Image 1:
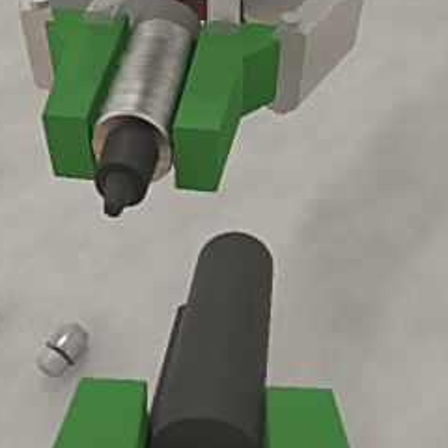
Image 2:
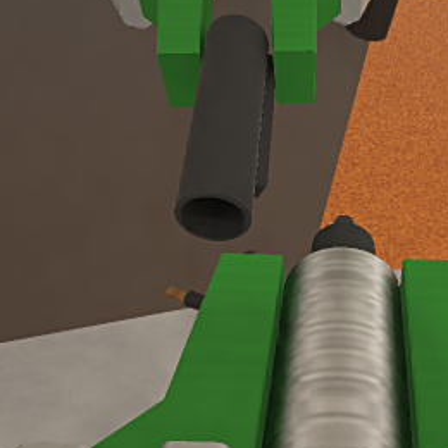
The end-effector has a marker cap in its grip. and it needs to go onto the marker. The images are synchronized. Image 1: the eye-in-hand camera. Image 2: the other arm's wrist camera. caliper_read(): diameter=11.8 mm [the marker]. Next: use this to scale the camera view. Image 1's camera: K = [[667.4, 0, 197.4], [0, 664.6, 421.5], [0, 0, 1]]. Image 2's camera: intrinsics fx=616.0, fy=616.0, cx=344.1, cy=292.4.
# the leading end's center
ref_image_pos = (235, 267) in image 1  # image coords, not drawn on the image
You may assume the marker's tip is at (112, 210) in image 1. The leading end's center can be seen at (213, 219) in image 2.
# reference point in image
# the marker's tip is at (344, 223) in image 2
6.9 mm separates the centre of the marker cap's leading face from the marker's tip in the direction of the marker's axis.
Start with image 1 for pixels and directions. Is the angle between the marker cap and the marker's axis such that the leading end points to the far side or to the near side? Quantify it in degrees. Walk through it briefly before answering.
Leading end at (235, 267)
30 mm back along its center line: (220, 357)
If it were straight, that would be at (213, 395)
The difference has a component of 32.8 px to the near side
At about 3.74 px/mm, that's 32.8 / 3.74 = 8.8 mm
Its back end leans asin(8.8 / 30) = 17° that way, so its leading end points to the far side
So: Far side, 17 deg
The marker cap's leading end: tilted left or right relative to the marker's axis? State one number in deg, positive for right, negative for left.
2
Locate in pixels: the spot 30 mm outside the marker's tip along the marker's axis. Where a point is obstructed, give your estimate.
(72, 328)
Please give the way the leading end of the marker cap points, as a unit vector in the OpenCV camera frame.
[0.12, -0.64, 0.76]
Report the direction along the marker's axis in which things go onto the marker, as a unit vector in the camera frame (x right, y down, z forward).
[0.15, -0.83, 0.53]
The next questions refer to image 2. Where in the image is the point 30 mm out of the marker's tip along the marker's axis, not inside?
(346, 143)
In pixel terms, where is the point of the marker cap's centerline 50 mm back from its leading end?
(236, 51)
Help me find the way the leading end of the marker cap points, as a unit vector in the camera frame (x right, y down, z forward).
[0.00, 0.85, -0.53]
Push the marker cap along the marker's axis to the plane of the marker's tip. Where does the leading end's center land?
(206, 240)
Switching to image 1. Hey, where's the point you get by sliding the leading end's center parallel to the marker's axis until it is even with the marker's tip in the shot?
(239, 242)
